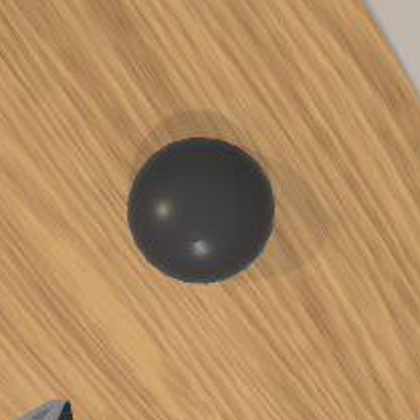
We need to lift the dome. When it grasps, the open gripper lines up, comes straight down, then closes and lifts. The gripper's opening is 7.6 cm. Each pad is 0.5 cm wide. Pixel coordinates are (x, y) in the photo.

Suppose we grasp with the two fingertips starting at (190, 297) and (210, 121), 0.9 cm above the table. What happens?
It's held firmly, and lifts cleanly.
